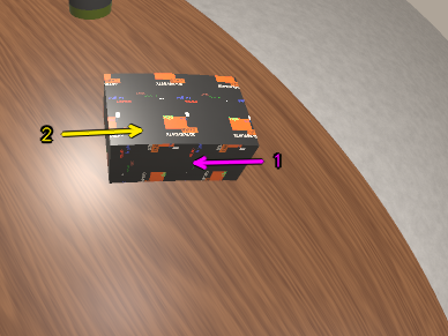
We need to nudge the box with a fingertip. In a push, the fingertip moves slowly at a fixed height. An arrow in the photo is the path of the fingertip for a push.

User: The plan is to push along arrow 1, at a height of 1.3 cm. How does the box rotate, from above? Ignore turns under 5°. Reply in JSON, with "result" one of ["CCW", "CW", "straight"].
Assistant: {"result": "CW"}
